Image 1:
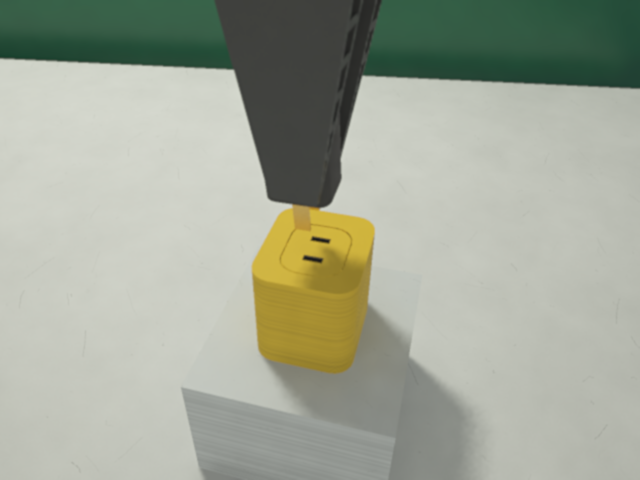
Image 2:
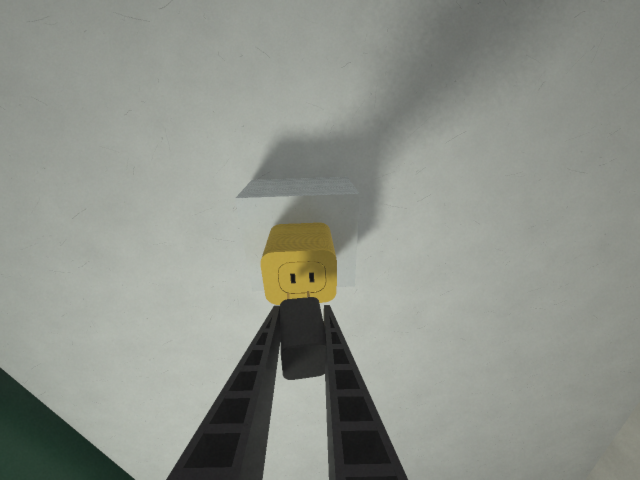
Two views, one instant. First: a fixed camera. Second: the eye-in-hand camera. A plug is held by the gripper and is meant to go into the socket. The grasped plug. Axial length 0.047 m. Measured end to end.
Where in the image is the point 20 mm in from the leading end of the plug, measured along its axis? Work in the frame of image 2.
[300, 319]
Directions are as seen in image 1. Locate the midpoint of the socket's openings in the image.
[316, 249]
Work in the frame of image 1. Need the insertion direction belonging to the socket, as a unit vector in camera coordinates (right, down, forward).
[-0.01, 0.79, 0.62]
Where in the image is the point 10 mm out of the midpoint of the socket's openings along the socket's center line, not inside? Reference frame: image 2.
[302, 287]
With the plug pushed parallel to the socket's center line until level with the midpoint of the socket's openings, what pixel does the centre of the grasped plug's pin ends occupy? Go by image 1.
[307, 243]
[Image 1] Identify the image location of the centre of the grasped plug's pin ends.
[307, 219]
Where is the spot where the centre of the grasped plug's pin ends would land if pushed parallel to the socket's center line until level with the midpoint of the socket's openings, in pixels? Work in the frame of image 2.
[298, 283]
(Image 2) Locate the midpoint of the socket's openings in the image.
[302, 277]
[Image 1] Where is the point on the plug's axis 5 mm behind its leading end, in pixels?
[307, 209]
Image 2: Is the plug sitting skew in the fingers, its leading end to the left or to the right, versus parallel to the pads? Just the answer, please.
Left
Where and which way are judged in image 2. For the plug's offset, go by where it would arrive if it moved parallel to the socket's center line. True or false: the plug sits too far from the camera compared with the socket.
True
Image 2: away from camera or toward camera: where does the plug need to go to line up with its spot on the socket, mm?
toward camera, 4.8 mm
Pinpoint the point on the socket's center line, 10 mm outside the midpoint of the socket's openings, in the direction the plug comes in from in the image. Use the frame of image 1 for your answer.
[317, 229]
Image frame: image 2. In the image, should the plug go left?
No
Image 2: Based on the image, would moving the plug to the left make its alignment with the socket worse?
Yes
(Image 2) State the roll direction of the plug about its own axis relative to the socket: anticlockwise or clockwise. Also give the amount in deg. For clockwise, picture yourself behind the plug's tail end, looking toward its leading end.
2° clockwise
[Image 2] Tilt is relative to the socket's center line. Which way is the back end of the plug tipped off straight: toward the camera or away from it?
The back end is tipped away from the camera.
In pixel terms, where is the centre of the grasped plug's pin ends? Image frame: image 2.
[298, 295]
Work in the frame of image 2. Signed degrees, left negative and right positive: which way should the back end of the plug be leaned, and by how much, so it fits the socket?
-6°
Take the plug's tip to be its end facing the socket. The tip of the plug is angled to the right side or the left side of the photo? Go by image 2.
It is angled to the left side.
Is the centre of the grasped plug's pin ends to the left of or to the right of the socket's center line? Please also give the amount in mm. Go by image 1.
3.7 mm left
